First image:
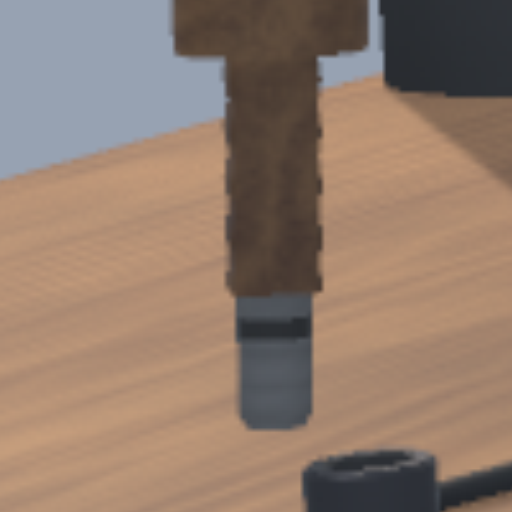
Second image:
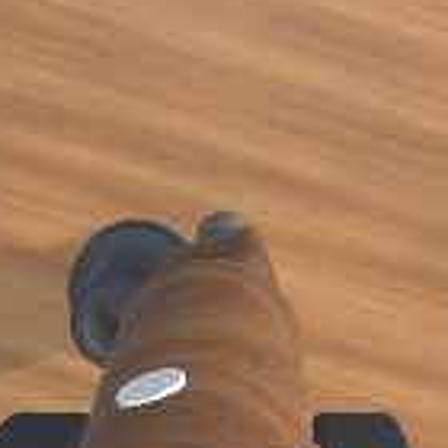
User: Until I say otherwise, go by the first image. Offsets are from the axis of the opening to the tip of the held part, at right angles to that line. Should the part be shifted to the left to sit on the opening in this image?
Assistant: No
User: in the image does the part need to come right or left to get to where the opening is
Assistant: right
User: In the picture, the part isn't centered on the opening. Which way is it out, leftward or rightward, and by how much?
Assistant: Leftward, 6.5 mm
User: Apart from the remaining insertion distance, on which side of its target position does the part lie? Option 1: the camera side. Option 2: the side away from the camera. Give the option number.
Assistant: 2
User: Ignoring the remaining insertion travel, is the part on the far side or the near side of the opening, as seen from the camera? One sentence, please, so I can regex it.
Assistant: It is on the far side.
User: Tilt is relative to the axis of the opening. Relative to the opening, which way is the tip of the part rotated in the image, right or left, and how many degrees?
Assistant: Left, 3 degrees
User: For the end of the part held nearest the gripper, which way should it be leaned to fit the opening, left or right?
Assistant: left
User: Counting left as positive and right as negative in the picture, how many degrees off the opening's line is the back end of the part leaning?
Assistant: -3°
